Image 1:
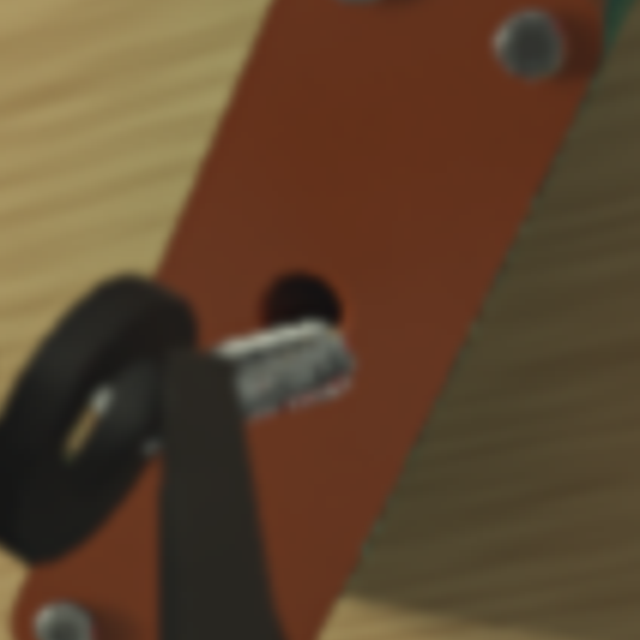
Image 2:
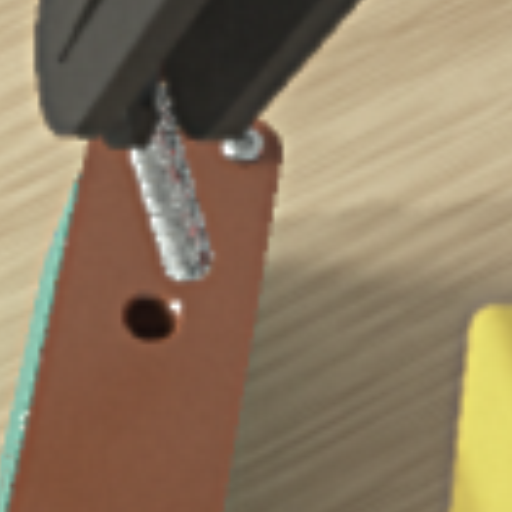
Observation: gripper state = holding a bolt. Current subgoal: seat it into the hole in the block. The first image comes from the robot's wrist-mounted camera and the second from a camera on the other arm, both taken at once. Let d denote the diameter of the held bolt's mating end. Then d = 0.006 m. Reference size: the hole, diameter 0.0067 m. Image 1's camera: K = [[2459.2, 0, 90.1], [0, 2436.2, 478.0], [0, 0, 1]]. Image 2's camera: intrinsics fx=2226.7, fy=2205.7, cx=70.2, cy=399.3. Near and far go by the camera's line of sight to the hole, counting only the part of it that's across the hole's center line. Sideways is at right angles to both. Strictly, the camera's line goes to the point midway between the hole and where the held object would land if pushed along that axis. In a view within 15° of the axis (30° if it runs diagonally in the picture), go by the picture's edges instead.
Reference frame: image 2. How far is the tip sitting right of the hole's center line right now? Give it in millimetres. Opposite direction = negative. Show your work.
Tip at (189, 263), hole at (152, 316)
Gap along the axis ≈ 13.6 mm
Pushed straight in, it lands at (174, 314)
Its miss has a component of 20.6 px right
Scale that way ≈ 7.79 px/mm
Offset = 20.6 / 7.79 = 2.6 mm
Answer: 2.6
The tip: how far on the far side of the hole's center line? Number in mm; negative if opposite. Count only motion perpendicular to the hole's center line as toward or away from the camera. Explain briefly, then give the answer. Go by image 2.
Image 2: tip at (189, 263), hole at (152, 316)
Image 1: tip at (319, 361), hole at (303, 313)
Let g be the gap along the axis, d the offset away from image 2's camera, and s the offset to the right in image 2
s ≈ 2.6 mm
In image 2 it looks 7.6 mm out along the axis: 0.48 g + 0.88 d - 0.01 s = 7.6
In image 1 it looks 3.0 mm out along the axis: 0.29 g - 0.95 d + 0.08 s = 3.0
Solving: g = 13.6 mm, d = 1.2 mm
Answer: 1.2
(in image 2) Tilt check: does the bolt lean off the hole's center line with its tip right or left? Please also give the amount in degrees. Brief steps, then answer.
Tip at (189, 263)
30 mm back along its center line: (146, 113)
If it were straight, that would be at (228, 133)
The difference has a component of 84.4 px left
At about 8.98 px/mm, that's 84.4 / 8.98 = 9.4 mm
Its rear end leans asin(9.4 / 30) = 18° that way, so its tip points right
Answer: Right, 18 degrees
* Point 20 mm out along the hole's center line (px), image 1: (271, 381)
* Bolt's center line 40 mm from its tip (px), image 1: (86, 422)
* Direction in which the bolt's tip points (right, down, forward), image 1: [0.45, -0.14, 0.88]
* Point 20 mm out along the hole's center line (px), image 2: (173, 240)
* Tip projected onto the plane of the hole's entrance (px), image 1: (337, 316)
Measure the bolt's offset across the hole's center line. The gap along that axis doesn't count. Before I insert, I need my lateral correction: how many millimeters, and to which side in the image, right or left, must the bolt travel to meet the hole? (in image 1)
2.8 mm, left
